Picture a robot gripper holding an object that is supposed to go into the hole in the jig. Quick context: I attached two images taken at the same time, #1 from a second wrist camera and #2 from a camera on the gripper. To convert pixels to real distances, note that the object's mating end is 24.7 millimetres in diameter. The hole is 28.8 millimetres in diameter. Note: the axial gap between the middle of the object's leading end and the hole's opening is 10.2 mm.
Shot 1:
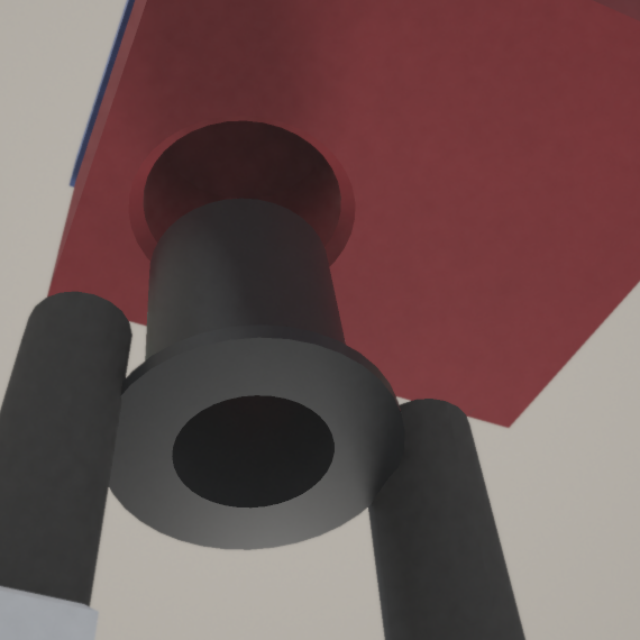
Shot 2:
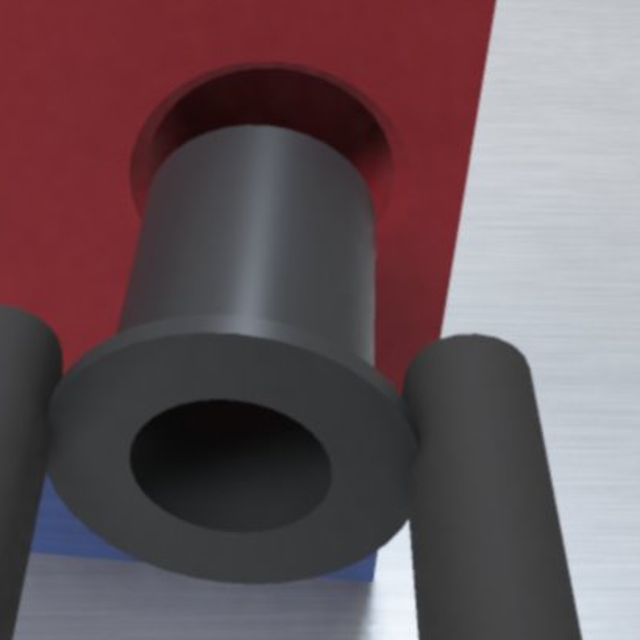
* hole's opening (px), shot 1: (242, 215)
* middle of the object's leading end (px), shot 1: (239, 275)
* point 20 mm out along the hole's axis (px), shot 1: (241, 308)
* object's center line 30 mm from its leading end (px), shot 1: (252, 432)
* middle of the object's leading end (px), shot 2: (260, 217)
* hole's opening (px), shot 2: (269, 184)
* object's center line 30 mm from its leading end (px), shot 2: (233, 438)
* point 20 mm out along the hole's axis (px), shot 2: (261, 296)
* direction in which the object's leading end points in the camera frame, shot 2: [0.10, -0.58, 0.81]
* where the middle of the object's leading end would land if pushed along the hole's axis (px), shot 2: (264, 164)
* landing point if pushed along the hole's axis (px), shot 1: (240, 230)

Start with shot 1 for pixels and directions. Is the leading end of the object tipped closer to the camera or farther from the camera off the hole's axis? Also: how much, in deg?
farther, 4°

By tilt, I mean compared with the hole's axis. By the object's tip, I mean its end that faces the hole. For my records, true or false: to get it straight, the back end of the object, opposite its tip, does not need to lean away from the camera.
False

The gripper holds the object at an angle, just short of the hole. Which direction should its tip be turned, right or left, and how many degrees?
Right, 3 degrees

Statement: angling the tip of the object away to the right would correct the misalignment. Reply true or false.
true

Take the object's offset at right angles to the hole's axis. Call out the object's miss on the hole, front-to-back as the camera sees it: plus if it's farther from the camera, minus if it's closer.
+2.8 mm
